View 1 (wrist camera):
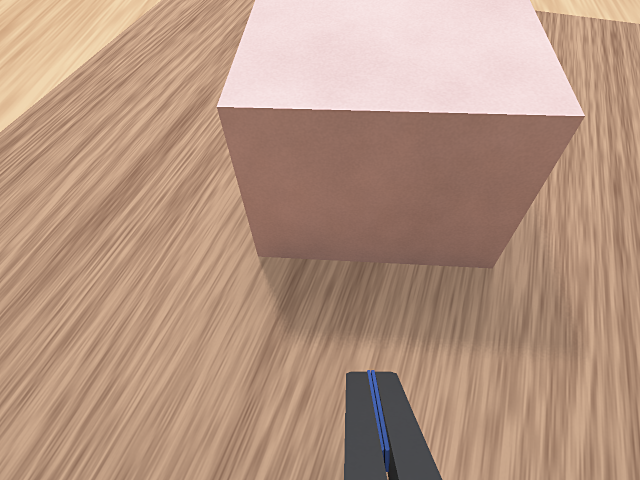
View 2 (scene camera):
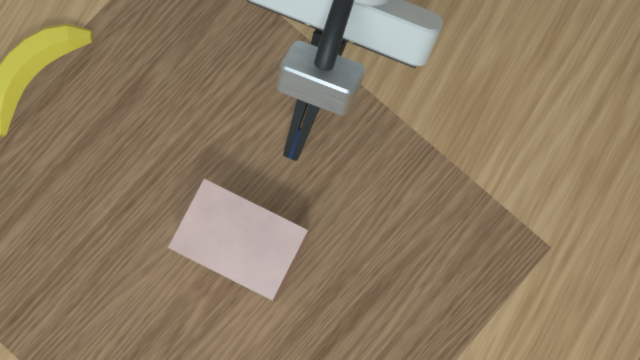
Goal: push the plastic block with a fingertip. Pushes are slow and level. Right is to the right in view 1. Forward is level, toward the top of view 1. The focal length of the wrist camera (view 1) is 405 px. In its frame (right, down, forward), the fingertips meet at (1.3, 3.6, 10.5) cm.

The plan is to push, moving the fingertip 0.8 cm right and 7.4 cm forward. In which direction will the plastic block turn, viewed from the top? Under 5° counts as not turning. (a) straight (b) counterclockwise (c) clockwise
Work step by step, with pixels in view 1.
The push goes from (370, 379) to (377, 173).
In view 1, it goes mostly up.
The center of mass is at (380, 140). Projected to the push's height, it's at (377, 164).
The push's line passes through the center of mass.
Pushing up, through the center of mass, slides it with almost no turn.
Answer: a
